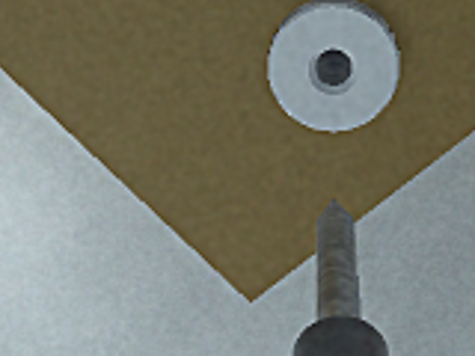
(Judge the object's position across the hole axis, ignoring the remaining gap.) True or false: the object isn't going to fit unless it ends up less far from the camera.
False
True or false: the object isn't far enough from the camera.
True
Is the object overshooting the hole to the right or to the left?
right
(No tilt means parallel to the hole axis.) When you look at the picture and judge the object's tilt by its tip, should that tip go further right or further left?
The tip should go further right.
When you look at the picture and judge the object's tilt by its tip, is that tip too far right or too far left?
The tip is too far left.
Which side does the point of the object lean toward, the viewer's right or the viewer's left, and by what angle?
The viewer's left, 2°
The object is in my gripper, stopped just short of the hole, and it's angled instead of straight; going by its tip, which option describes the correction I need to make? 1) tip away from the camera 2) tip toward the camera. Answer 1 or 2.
2
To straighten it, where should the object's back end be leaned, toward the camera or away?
It should be leaned away from the camera.
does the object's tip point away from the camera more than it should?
yes
